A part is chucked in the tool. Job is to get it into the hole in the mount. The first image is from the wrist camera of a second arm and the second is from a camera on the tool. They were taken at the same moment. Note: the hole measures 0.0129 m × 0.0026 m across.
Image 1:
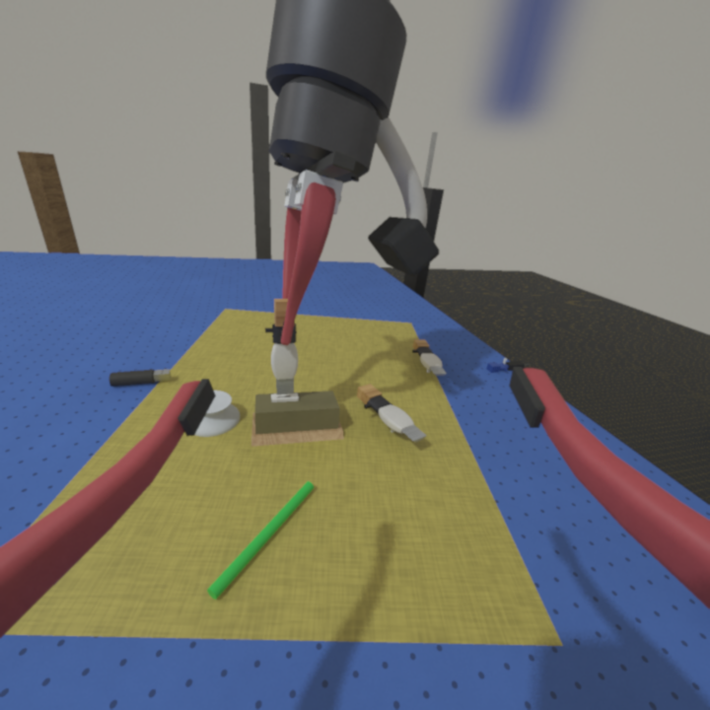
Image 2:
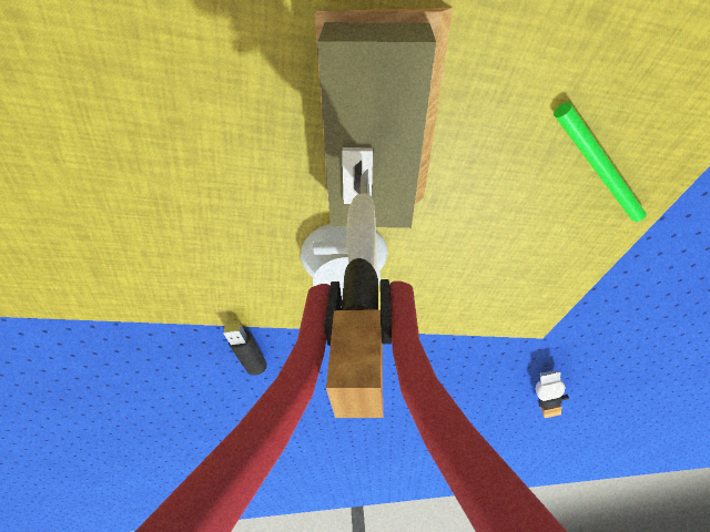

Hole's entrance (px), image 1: (284, 396)
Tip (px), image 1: (284, 393)
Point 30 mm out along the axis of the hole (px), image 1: (284, 359)
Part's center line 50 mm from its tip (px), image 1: (284, 328)
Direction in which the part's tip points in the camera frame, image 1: [-0.06, 0.94, 0.35]
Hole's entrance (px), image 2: (357, 179)
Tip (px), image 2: (365, 185)
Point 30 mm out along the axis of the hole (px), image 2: (352, 243)
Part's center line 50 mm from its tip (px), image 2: (359, 316)
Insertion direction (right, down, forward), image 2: [0.04, -0.72, 0.69]
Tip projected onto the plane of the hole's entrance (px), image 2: (365, 179)
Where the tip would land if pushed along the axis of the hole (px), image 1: (285, 398)
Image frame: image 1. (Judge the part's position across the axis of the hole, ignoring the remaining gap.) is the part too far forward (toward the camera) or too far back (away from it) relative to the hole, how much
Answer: too far forward, 2.7 mm
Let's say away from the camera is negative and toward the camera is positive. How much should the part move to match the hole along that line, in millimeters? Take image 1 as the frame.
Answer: -2.7 mm
